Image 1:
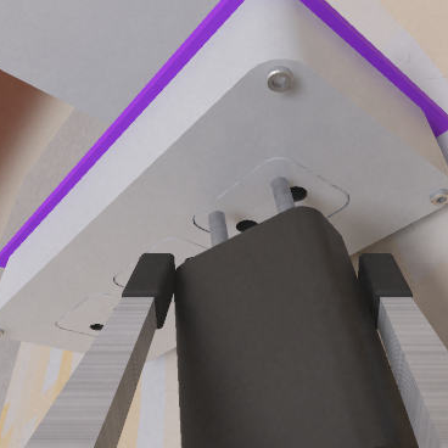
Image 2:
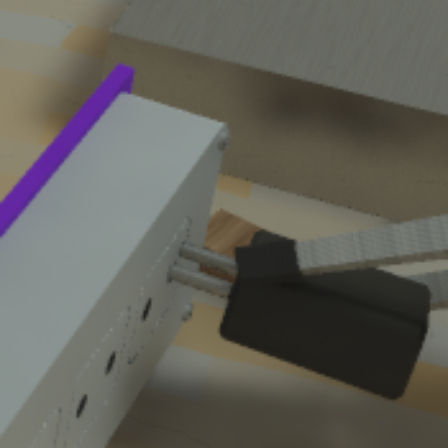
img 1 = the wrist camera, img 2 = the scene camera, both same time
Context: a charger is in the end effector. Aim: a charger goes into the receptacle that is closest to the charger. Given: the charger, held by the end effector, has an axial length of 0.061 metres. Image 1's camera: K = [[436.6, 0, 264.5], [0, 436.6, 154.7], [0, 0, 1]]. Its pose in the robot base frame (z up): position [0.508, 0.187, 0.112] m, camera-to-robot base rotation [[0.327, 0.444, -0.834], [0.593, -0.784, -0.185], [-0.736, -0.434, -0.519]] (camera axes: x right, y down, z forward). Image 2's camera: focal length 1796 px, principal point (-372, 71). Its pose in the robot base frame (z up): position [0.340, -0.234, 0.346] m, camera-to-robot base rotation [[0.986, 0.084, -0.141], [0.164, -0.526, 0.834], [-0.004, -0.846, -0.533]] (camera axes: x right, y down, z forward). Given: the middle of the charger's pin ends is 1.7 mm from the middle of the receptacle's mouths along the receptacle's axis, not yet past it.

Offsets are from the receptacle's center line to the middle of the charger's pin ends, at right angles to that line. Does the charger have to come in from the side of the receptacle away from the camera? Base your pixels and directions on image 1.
No
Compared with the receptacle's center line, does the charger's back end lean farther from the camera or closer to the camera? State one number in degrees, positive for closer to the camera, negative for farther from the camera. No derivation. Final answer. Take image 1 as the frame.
1
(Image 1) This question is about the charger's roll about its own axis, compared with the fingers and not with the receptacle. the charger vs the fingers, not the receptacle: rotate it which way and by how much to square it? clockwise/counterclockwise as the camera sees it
clockwise, 30°
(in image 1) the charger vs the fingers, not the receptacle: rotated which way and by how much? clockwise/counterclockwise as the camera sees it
counterclockwise, 30°
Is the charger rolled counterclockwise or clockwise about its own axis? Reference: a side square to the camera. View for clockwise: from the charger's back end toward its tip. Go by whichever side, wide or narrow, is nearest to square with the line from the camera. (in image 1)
Counterclockwise
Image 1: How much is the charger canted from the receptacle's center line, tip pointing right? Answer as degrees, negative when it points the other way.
-8
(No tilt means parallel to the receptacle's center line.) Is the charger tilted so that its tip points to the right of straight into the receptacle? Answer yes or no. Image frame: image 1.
no
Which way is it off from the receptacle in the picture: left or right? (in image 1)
Left
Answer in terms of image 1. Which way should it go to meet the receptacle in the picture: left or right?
Right
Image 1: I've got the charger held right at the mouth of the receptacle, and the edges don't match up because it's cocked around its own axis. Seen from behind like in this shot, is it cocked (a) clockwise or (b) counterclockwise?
a
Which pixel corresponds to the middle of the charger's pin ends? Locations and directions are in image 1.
(246, 198)
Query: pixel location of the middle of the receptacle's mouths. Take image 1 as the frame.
(270, 211)
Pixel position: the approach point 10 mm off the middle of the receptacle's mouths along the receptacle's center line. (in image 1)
(272, 243)
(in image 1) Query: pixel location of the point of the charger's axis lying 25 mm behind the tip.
(265, 287)
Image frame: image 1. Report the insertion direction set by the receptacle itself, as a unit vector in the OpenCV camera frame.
[-0.05, -0.73, 0.68]
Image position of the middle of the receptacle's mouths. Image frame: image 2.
(159, 290)
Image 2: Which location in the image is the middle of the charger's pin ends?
(174, 259)
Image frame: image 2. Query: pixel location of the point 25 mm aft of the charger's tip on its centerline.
(271, 292)
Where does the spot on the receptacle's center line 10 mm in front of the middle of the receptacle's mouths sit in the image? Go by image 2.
(196, 304)
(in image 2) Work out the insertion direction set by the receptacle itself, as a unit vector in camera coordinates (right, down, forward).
[-0.83, -0.30, 0.48]
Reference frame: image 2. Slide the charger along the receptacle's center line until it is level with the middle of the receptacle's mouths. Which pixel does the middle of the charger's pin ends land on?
(168, 256)
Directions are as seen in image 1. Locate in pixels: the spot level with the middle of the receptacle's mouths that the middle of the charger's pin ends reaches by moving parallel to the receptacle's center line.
(246, 193)
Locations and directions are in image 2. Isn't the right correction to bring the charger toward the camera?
No
